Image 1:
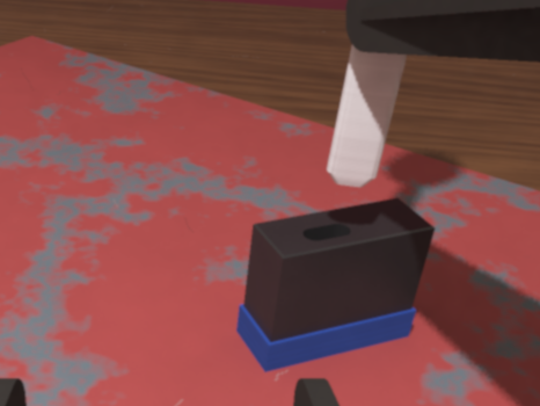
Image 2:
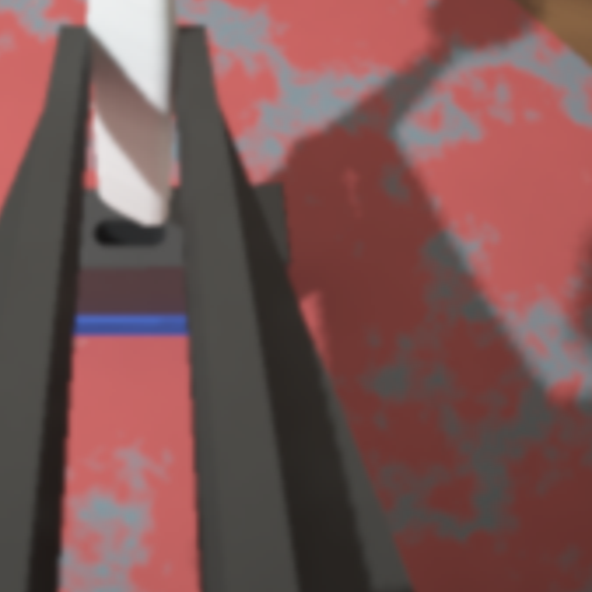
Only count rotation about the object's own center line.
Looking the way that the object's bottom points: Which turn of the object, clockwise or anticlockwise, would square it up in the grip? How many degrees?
Anticlockwise, 31°

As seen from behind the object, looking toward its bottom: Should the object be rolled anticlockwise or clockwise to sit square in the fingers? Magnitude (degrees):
Anticlockwise, 31°

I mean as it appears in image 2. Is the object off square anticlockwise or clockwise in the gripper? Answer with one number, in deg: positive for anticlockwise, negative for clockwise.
-31

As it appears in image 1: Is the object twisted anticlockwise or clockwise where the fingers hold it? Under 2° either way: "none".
Clockwise
